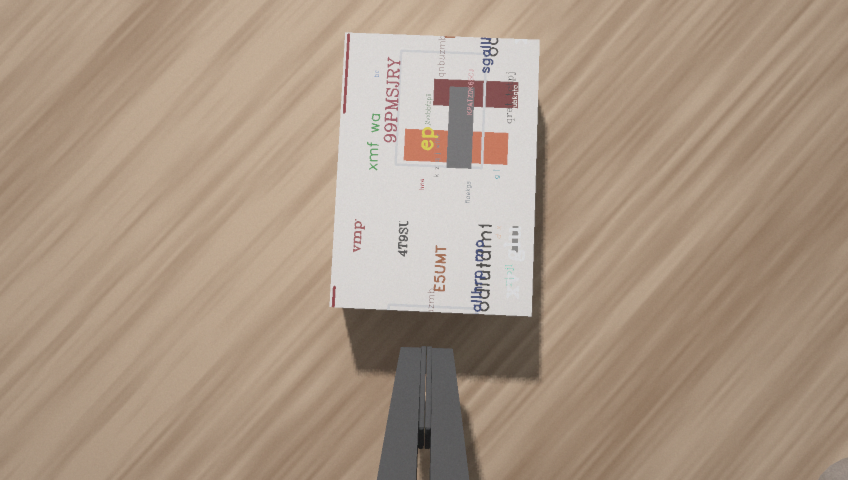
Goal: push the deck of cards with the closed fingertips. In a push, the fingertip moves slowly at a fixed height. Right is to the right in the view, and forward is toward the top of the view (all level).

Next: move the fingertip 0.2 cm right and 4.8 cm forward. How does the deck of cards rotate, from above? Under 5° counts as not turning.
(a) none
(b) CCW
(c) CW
a

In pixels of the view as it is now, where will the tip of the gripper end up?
(433, 221)

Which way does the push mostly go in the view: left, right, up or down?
up

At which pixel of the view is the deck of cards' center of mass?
(435, 176)
